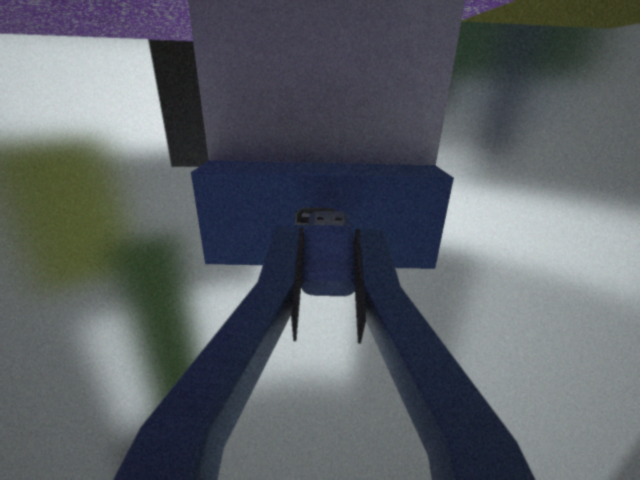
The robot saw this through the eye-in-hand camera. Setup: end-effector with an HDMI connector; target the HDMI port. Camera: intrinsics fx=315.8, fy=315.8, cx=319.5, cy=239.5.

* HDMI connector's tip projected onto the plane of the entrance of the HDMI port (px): [329, 212]
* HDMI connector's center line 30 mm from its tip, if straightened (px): [331, 256]
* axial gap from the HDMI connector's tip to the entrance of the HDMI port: 2.9 mm

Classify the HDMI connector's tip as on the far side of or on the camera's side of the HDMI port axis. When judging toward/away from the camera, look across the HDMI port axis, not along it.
camera's side

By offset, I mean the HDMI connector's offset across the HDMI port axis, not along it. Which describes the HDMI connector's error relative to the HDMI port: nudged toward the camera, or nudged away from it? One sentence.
It's nudged toward the camera.
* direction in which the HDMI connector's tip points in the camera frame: [0.03, -0.71, 0.71]
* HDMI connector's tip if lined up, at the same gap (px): [317, 219]
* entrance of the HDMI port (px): [317, 216]
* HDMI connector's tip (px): [329, 215]

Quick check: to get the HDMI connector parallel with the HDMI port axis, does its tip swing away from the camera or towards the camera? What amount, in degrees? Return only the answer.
away, 19.5°

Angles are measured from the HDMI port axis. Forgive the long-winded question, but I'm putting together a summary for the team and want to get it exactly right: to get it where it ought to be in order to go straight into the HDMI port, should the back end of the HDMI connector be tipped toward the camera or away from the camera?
Toward

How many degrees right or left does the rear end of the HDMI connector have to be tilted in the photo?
1.5° right.
